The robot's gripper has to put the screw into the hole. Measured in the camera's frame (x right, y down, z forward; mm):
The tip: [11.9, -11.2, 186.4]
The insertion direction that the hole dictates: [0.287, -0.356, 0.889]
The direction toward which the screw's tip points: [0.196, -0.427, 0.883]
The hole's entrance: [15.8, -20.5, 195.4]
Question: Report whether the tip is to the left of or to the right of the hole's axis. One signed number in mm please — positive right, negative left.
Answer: -0.3
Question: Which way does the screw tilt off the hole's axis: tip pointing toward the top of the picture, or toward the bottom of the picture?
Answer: up
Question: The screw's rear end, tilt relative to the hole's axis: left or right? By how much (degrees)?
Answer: 5 degrees right
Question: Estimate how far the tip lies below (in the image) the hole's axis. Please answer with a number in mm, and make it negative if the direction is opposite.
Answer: 5.3
